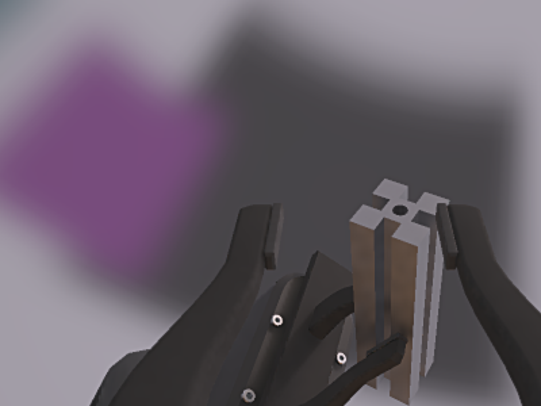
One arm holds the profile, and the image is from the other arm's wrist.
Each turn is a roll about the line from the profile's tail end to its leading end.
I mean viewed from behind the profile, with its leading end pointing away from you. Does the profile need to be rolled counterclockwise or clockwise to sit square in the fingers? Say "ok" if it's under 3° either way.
clockwise

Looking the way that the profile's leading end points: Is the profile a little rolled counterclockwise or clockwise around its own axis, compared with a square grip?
counterclockwise

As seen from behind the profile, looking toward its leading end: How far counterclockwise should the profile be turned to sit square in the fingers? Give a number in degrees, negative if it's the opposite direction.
-18.4

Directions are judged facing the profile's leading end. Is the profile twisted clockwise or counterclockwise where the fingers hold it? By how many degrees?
clockwise, 18.4°
